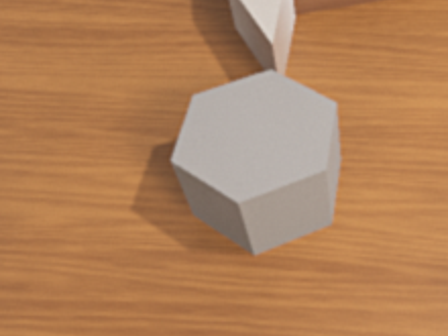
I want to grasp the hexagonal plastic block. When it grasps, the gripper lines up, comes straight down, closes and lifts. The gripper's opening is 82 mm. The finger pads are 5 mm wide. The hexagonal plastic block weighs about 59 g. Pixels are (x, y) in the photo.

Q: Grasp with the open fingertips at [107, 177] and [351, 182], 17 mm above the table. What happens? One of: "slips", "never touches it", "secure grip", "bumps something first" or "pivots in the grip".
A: secure grip
